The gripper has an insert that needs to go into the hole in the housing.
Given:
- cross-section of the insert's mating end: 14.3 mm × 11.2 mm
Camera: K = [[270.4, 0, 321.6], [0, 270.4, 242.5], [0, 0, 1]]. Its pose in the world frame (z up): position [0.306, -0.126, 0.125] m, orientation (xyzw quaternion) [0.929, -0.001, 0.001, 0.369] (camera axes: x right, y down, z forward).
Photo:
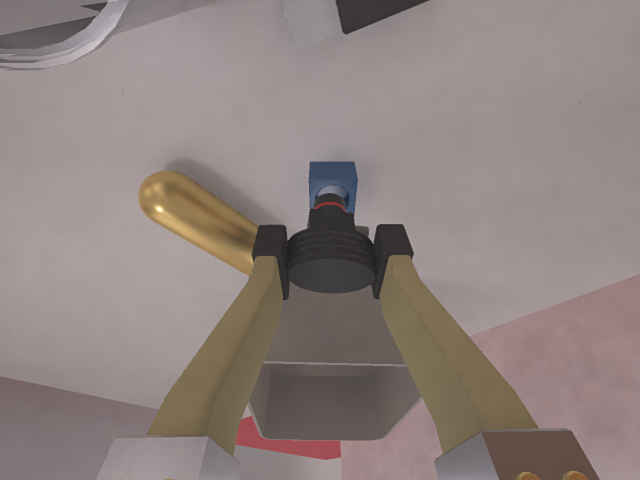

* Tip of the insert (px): (329, 204)
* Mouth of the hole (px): (332, 200)
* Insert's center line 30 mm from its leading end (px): (331, 259)
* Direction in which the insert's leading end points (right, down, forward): [-0.01, -0.78, 0.62]
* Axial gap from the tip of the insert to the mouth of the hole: 7.3 mm
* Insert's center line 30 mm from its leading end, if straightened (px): (330, 252)
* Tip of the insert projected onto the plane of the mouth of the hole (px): (328, 195)

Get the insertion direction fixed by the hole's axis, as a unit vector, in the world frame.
[0.00, 0.00, -1.00]

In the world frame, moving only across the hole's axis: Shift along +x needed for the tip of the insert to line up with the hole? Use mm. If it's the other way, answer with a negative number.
+1.9

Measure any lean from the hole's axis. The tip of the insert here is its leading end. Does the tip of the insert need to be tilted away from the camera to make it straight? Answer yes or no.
yes

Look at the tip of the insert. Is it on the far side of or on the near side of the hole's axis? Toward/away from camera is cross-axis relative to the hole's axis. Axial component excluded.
Near side

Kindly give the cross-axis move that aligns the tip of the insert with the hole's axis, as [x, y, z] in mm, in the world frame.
[1.9, -2.9, 0.0]

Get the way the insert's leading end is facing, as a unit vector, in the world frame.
[-0.01, 0.14, -0.99]

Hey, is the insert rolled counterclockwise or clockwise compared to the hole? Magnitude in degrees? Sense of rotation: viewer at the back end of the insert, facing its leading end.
Clockwise, 9°

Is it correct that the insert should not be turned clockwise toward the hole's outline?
Yes
